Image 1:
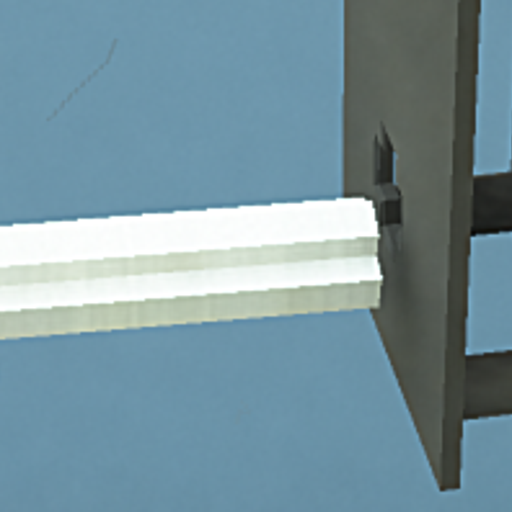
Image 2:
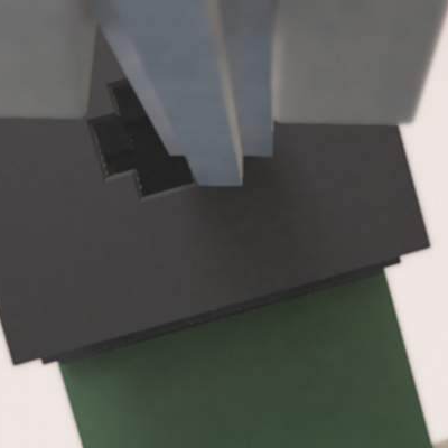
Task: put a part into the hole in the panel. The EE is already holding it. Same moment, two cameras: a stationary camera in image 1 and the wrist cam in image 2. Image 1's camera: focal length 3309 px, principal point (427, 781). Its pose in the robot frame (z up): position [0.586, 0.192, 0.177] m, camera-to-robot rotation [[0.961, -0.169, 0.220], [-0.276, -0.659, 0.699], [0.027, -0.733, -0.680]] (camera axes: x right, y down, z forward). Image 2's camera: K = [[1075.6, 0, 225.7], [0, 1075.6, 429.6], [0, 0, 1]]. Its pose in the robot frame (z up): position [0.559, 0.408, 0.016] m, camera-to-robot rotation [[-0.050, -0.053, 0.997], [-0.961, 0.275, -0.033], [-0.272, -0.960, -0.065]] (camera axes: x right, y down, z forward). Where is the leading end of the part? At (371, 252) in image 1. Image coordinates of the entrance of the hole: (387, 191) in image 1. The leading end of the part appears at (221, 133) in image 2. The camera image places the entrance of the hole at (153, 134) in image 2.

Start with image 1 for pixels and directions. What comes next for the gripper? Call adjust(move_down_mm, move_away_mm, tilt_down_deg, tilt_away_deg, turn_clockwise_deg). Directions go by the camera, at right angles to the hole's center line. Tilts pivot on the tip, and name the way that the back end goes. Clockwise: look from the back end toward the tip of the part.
adjust(-4.5, 3.3, 2, -2, -17)
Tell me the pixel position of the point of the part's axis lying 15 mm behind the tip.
(178, 268)
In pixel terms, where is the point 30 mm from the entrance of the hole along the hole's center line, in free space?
(5, 232)
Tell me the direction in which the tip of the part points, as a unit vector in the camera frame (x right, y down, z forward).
[0.98, -0.11, 0.15]
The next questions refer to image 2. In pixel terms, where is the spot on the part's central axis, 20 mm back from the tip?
(205, 69)
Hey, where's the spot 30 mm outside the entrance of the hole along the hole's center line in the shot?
(117, 17)
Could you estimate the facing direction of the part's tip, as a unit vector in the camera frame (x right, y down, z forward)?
[0.04, -0.08, 1.00]
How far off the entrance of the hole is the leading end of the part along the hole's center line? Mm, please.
2.4 mm
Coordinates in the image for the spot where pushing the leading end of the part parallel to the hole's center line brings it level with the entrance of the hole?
(221, 139)
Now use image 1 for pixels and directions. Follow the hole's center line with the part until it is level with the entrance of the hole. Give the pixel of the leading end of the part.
(402, 249)
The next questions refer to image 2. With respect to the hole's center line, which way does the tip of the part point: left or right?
right
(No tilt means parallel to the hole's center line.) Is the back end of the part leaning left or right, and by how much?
Left, 3°
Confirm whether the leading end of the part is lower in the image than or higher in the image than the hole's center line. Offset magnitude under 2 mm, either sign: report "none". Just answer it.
none
